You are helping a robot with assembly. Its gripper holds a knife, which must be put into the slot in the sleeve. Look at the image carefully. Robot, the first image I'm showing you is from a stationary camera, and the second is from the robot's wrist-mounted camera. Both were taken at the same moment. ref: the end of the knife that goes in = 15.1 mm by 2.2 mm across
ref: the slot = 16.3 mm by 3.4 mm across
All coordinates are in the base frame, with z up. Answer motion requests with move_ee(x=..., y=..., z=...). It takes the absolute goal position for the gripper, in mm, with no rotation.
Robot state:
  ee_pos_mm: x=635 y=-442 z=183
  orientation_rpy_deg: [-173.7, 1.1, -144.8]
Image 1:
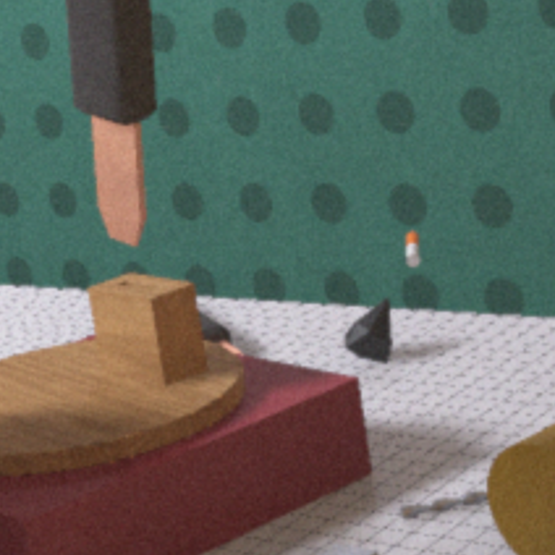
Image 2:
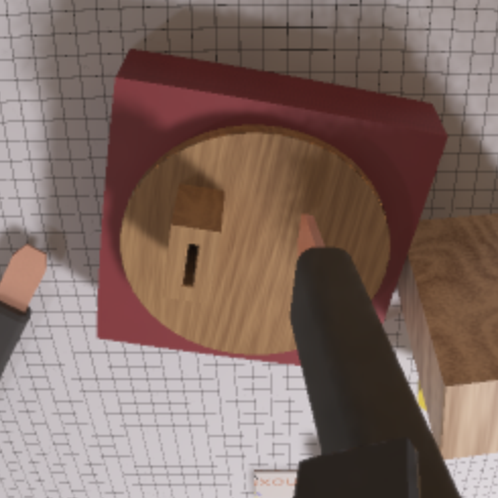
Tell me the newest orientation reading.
[-173.7, 1.1, -144.8]
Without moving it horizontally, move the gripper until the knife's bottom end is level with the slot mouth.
move_ee(x=635, y=-442, z=160)
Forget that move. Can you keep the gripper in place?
move_ee(x=635, y=-442, z=183)
